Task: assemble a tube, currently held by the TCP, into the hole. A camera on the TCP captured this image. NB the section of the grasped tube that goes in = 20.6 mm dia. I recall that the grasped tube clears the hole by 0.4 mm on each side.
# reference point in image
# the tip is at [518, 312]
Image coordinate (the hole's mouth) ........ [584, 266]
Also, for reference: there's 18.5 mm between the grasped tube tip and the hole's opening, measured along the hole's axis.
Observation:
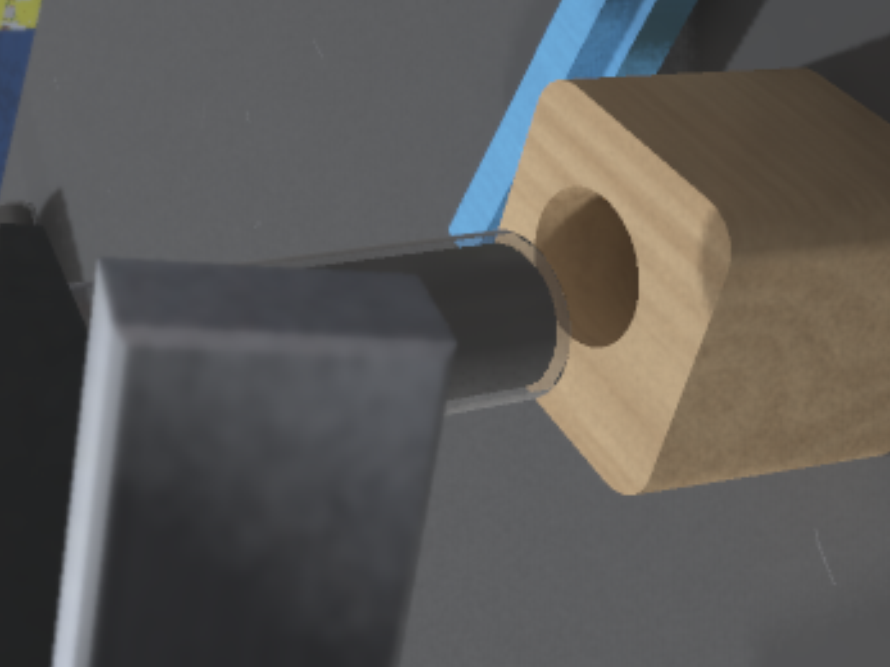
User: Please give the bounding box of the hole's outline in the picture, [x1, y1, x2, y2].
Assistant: [534, 186, 639, 347]

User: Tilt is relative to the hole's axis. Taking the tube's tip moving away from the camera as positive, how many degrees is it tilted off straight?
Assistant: 3°

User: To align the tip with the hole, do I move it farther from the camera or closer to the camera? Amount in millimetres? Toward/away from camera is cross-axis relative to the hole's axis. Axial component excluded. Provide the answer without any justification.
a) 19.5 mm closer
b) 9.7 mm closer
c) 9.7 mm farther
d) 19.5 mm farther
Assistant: c

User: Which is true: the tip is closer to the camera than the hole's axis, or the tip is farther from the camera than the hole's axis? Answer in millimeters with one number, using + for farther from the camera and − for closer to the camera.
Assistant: -9.7

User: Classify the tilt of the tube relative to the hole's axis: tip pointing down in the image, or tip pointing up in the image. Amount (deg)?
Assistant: Up, 2°

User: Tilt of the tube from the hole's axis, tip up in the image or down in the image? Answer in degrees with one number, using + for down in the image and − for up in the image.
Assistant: -2

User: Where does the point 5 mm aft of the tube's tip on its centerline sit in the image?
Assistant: [485, 317]

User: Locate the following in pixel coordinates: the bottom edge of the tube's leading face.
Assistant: [533, 389]
